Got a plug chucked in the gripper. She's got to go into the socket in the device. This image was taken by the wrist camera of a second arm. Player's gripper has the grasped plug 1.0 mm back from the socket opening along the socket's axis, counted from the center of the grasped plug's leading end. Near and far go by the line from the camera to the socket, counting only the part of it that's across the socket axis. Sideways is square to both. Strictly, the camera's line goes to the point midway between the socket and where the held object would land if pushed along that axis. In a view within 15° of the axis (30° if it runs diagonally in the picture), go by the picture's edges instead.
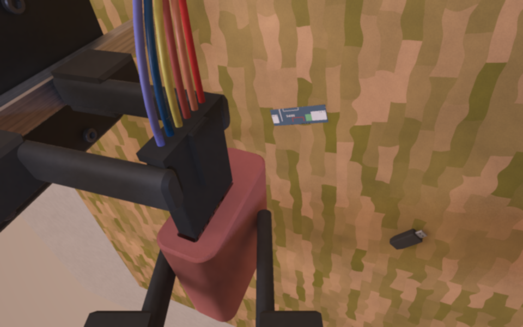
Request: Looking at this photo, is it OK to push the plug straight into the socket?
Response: Yes. It's lined up and straight, so slide it straight in.

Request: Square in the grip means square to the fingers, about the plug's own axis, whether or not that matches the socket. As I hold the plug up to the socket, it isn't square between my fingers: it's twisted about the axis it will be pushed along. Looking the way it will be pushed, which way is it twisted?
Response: Clockwise

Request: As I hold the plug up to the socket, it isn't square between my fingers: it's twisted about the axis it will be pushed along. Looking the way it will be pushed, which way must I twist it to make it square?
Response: Counterclockwise

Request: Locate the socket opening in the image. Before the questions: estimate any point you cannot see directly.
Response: x=207, y=206

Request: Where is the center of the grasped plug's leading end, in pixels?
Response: x=207, y=204

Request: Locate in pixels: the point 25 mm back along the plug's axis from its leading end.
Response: x=187, y=135

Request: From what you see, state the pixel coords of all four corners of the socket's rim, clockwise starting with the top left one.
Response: x=216, y=176, x=234, y=182, x=196, y=243, x=175, y=235

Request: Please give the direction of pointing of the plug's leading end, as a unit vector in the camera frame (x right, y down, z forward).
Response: [0.04, 0.70, 0.72]

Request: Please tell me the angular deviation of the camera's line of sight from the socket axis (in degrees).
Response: 38°

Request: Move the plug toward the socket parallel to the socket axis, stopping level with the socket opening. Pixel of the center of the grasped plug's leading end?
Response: x=208, y=206

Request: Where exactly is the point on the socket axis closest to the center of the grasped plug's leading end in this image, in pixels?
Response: x=206, y=204

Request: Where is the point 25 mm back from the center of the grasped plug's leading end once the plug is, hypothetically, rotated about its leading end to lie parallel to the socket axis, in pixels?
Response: x=187, y=135
